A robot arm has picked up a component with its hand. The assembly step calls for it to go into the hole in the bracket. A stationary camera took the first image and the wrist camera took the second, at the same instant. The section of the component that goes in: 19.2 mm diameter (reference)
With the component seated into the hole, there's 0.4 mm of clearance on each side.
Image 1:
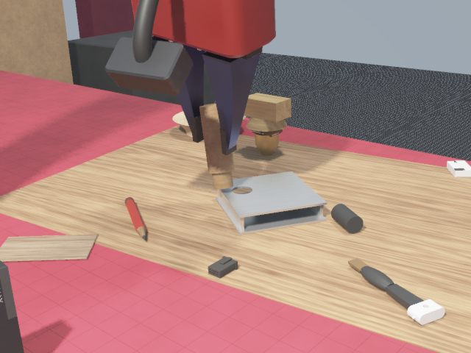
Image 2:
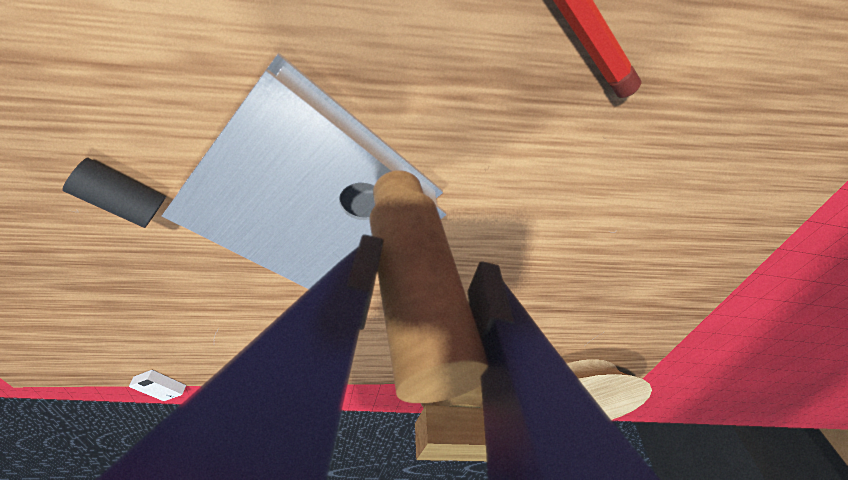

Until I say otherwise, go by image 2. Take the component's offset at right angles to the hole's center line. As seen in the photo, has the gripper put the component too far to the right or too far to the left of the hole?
It has put it too far to the right.

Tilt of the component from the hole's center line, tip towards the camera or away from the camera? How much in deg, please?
4 degrees towards

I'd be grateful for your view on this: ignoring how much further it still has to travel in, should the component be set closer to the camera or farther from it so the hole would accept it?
farther

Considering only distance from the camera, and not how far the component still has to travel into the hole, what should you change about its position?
Move it farther from the camera
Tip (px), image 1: [223, 186]
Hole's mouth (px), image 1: [242, 190]
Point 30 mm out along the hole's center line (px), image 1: [241, 160]
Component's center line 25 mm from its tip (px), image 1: [220, 161]
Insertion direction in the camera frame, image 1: [0.03, 0.93, 0.35]
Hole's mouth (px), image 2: [363, 202]
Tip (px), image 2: [396, 188]
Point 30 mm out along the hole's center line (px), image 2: [358, 252]
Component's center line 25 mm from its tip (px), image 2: [407, 234]
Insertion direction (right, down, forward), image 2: [-0.06, -0.69, 0.72]
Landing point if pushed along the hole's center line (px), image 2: [396, 181]
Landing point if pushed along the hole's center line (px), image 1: [223, 191]

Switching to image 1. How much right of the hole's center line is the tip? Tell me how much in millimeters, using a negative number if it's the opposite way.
-17.6

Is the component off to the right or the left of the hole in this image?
The left

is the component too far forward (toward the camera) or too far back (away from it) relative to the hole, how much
too far forward, 1.4 mm

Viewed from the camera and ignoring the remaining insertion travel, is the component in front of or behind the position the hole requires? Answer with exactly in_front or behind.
in_front
